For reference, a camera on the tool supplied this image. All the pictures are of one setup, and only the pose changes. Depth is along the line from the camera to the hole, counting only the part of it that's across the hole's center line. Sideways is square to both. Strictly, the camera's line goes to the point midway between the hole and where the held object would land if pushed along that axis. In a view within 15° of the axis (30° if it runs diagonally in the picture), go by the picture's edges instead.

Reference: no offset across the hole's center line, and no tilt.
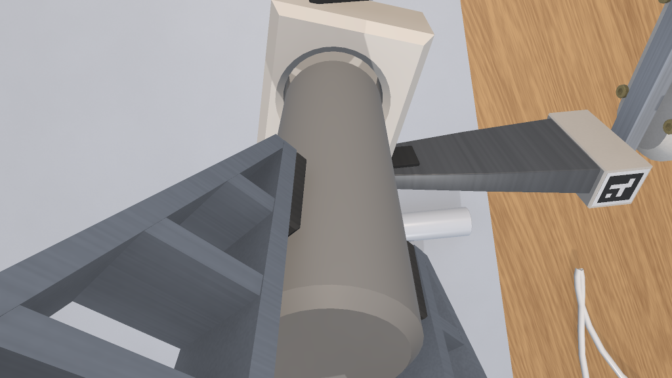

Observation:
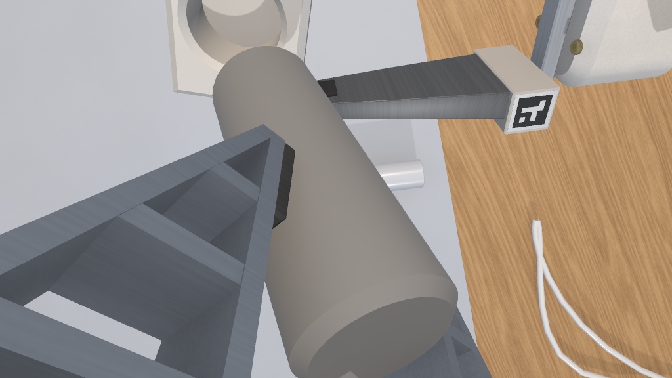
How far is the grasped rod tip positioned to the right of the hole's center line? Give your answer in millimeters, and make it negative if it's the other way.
14.5
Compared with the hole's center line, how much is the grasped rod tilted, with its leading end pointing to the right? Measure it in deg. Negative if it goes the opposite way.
-20
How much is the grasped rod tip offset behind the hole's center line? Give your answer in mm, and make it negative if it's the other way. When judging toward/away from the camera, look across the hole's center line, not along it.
2.5
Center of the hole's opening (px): (232, 24)

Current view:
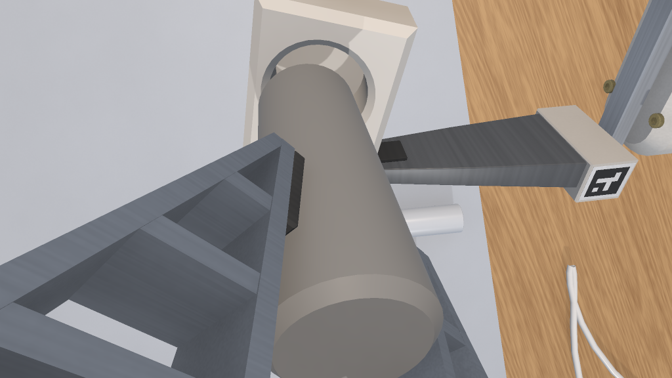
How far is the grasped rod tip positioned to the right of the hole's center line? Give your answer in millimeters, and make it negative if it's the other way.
-3.0
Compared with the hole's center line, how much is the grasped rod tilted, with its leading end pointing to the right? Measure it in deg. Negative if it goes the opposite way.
-8
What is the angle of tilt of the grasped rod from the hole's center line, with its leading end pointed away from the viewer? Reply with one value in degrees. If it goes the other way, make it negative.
2
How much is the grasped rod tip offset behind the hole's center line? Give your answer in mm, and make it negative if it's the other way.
2.3
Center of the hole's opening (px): (318, 97)

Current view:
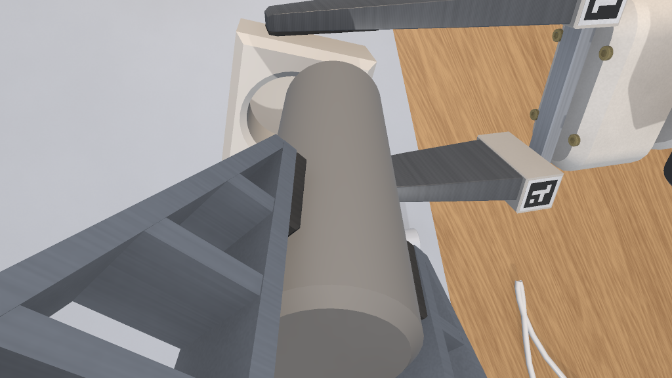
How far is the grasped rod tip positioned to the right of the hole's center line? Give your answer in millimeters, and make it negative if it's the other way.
12.9
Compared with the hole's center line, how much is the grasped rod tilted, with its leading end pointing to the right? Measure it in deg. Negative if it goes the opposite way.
8
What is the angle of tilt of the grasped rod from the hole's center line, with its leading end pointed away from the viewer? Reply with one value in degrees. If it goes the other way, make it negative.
-5
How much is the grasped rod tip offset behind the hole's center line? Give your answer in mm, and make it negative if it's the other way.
-8.4
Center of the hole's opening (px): (291, 122)
